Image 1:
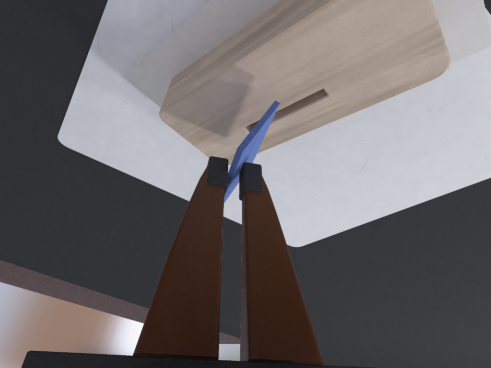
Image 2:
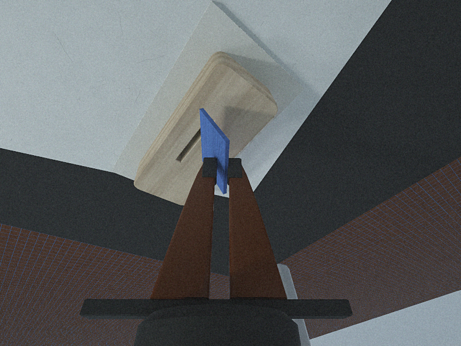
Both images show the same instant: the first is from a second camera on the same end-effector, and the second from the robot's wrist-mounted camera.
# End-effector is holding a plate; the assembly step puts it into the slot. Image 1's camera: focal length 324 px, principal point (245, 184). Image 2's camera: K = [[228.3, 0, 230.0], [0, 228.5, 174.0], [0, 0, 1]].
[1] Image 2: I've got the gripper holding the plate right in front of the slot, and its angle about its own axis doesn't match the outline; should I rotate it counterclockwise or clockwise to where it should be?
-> Rotate it 37° clockwise.
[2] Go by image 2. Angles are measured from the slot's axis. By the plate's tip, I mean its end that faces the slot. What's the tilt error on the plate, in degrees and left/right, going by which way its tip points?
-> 22° left
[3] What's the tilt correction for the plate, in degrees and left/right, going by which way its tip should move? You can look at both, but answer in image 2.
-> 22° right
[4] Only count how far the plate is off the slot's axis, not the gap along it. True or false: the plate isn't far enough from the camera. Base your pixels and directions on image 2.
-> True
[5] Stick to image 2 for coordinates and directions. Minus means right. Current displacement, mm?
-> -6.4 mm
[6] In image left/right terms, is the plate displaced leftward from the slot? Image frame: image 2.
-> No
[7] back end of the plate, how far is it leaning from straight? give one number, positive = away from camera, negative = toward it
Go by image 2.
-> +2°
